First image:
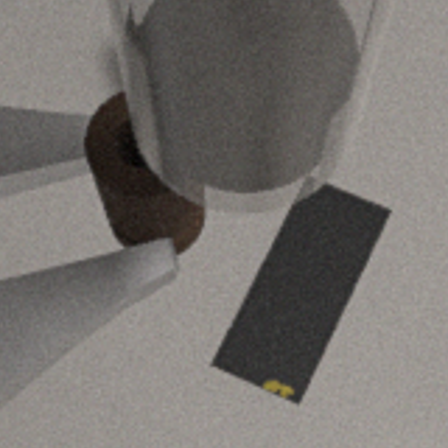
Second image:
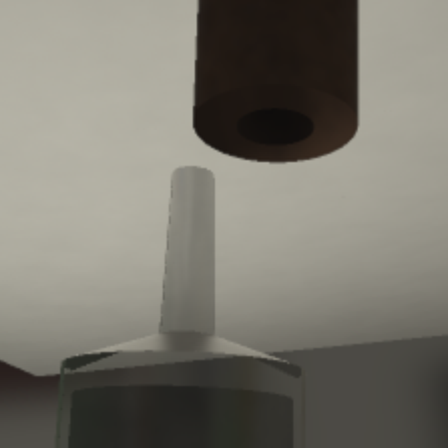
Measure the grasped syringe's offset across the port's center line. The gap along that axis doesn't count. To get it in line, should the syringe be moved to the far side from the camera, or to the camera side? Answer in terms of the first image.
To the far side from the camera, 5.2 mm.

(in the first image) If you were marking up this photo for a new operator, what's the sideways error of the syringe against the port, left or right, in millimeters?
Right, 10.3 mm

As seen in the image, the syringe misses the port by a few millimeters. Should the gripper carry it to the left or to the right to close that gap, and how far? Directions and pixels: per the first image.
To the left, 10.3 mm
